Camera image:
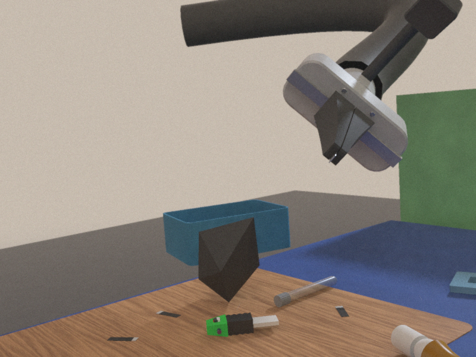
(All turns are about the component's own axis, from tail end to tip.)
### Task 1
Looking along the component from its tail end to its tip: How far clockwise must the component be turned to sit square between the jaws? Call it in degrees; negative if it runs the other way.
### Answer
-1
